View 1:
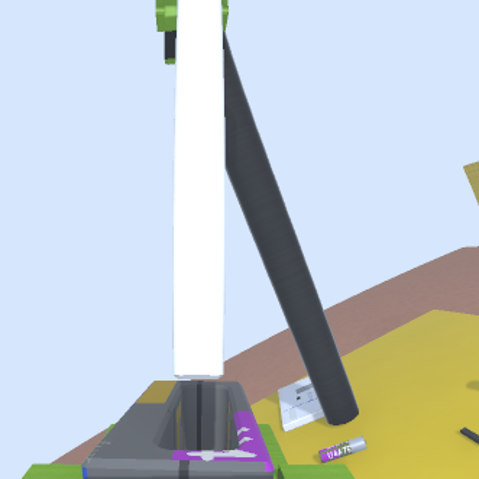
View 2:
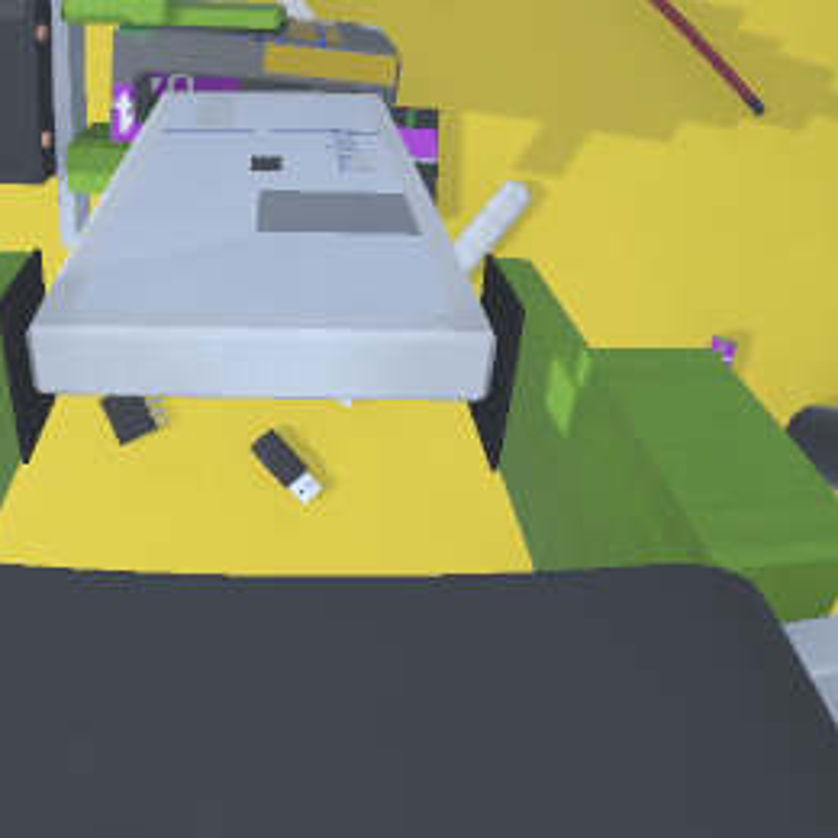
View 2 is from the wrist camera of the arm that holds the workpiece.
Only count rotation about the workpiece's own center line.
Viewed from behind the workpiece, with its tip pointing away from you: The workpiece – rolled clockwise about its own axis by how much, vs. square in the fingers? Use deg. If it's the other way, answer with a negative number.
0
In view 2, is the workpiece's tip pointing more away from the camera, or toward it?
away
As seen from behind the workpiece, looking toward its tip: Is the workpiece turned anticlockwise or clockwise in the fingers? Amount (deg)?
0°
